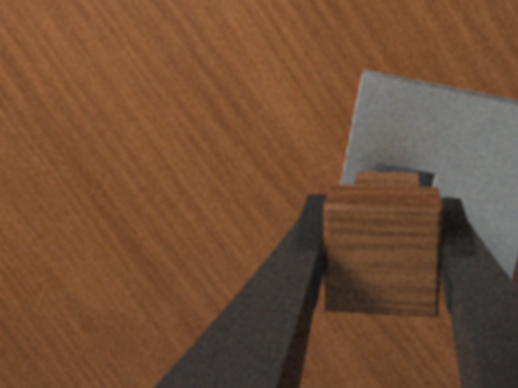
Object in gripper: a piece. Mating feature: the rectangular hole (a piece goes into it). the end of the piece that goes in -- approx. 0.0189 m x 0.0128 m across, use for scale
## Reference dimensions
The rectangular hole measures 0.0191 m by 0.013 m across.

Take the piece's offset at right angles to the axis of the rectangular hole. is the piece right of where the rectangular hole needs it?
no
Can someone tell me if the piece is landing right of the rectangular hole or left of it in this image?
It's landing left of it.
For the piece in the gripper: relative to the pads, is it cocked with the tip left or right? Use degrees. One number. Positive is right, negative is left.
1
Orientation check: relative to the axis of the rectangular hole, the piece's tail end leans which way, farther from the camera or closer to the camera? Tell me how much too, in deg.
1° closer
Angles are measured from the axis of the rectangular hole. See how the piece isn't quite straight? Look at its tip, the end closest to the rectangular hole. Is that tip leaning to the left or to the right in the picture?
Right
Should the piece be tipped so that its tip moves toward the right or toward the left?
Its tip should move toward the left.
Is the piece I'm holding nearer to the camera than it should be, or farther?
It's nearer than it should be.
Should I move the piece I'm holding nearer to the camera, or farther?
I should move it farther.
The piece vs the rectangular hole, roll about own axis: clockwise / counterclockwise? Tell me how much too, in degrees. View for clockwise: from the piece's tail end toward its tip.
11° counterclockwise
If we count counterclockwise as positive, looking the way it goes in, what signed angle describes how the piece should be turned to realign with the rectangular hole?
-11°
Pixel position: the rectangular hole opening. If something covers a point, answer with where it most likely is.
(403, 187)
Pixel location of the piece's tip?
(387, 191)
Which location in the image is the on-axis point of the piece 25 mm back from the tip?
(385, 219)
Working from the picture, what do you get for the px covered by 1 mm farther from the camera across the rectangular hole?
2.9
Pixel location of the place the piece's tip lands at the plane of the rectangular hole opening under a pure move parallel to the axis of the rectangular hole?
(386, 184)
